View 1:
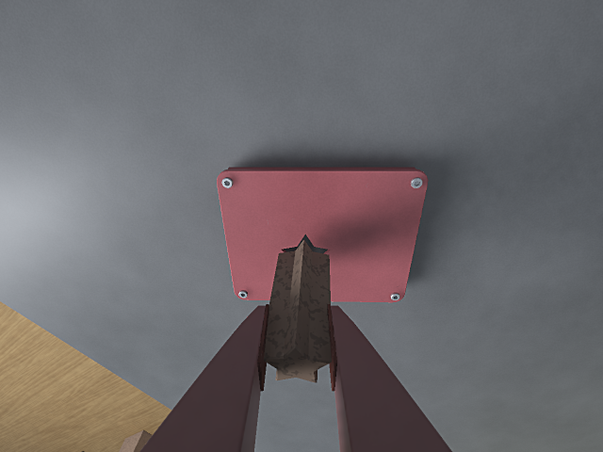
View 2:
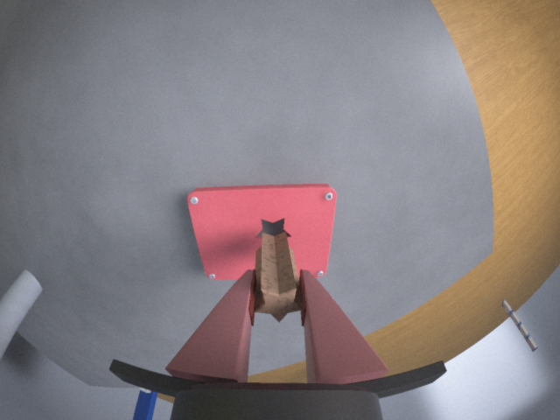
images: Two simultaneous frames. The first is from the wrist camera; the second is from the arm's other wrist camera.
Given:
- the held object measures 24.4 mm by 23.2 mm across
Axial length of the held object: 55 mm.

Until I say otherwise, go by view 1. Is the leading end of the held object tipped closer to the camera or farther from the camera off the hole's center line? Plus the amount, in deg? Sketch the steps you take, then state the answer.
If it were straight, the held object would be seen about 35° from end-on
It's seen about 42° from end-on
Its rear end leans 42 - 35 = 7° farther from the camera, so its leading end points closer to the camera
=> closer, 7 deg

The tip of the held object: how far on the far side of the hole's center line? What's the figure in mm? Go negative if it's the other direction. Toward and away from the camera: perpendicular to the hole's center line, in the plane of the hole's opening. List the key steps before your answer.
View 1: leading end at (304, 259), hole at (305, 256)
View 2: leading end at (274, 245), hole at (273, 232)
Let g be the gap along the axis, d the offset away from view 1's camera, and s the offset to the right in view 1
s ≈ -0.8 mm
In view 1 it looks 1.5 mm out along the axis: 0.57 g + 0.82 d = 1.5
In view 2 it looks 8.7 mm out along the axis: 0.56 g - 0.83 d - 0.03 s = 8.7
Solving: g = 9.0 mm, d = -4.4 mm
=> -4.4

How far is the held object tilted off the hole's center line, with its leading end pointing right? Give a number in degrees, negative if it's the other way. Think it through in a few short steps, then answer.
Leading end at (304, 259)
50 mm back along its center line: (296, 354)
If it were straight, that would be at (299, 344)
The difference has a component of 2.8 px left
At about 2.89 px/mm, that's 2.8 / 2.89 = 1.0 mm
Its rear end leans asin(1.0 / 50) = 1° that way, so its leading end points right
=> 1

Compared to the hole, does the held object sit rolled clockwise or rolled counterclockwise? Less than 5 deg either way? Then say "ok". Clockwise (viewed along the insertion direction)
ok
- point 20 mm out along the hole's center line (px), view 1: (304, 280)
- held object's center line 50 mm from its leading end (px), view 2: (278, 299)
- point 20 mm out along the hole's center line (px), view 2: (273, 250)
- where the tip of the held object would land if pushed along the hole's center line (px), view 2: (274, 237)
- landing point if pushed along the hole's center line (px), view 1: (304, 249)
